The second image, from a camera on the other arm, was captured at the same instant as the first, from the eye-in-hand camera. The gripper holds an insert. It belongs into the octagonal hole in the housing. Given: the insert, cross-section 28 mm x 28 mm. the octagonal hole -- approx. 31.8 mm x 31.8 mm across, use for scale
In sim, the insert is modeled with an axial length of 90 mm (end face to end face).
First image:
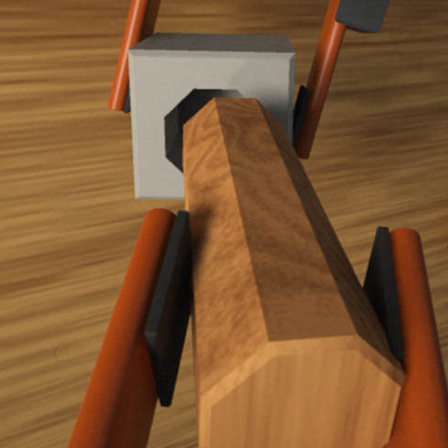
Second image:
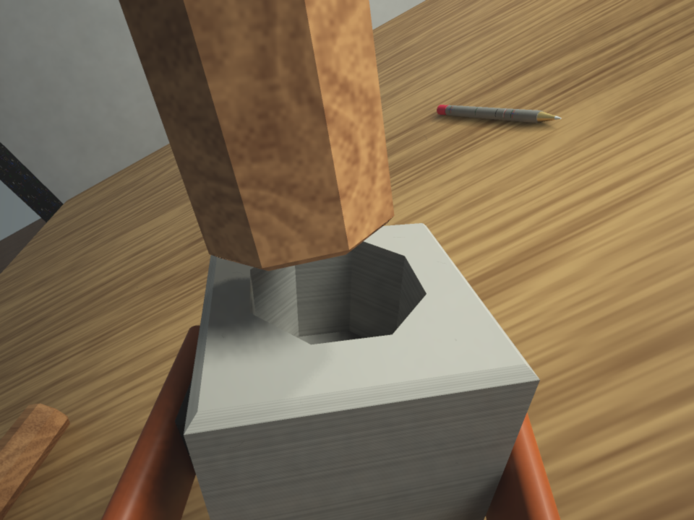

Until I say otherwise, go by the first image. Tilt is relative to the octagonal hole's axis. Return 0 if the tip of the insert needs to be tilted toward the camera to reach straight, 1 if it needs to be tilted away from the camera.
1
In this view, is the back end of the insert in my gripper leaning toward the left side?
No
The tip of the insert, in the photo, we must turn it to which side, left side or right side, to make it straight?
right
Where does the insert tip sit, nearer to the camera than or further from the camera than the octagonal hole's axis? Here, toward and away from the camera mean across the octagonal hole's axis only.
nearer
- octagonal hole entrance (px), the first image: (215,138)
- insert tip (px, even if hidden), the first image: (232,142)
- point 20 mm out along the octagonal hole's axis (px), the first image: (209,160)
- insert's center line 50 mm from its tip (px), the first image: (259,246)
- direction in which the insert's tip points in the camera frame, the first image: [-0.18, -0.38, 0.91]
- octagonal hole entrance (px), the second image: (335,281)
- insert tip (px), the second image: (302,227)
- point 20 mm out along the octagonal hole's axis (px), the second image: (336,182)
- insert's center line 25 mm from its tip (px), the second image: (264,59)
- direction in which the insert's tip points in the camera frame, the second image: [0.16, 0.88, 0.46]
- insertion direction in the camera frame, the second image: [-0.02, 0.84, 0.54]
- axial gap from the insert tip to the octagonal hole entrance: 14.0 mm
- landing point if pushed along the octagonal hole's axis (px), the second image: (305,295)
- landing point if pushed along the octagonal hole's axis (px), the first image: (234,128)
